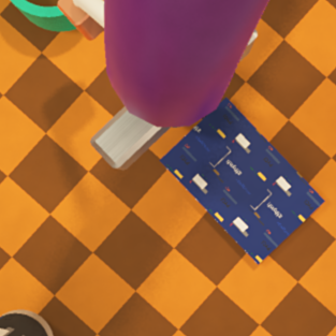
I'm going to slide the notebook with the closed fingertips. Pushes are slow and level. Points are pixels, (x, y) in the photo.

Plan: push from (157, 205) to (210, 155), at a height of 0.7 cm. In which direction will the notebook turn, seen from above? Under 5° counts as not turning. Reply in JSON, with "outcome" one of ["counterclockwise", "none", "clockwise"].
{"outcome": "clockwise"}
